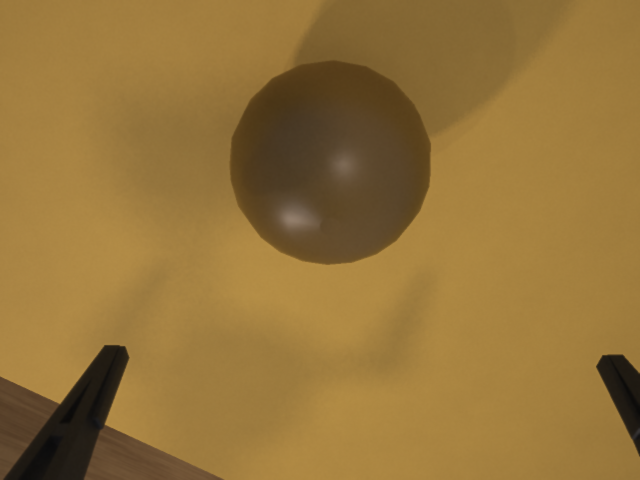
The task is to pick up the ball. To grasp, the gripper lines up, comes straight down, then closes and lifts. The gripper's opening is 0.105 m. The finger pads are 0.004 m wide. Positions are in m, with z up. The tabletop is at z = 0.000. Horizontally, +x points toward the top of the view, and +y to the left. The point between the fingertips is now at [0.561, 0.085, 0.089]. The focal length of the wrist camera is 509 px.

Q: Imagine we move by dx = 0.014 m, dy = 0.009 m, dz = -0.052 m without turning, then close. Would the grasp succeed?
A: Yes
